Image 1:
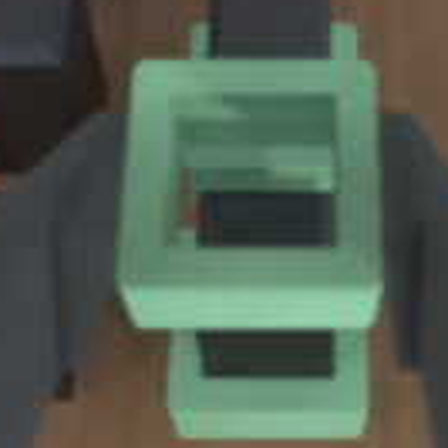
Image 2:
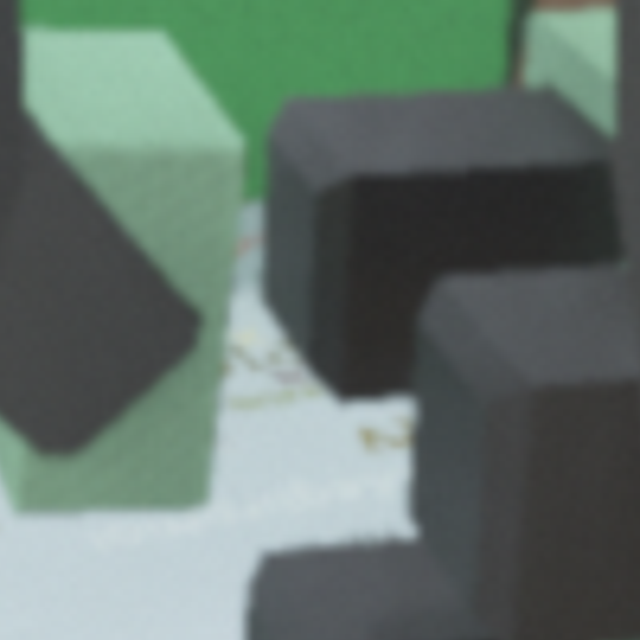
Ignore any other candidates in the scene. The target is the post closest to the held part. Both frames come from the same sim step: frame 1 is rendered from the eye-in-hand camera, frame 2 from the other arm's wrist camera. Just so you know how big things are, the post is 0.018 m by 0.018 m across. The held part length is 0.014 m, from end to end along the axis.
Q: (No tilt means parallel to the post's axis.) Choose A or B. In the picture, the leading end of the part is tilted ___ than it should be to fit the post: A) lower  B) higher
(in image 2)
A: A
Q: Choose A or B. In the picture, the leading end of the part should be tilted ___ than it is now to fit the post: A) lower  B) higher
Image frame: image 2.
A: B
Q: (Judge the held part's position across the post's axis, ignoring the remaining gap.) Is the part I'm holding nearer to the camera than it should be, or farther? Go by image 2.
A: It's nearer than it should be.
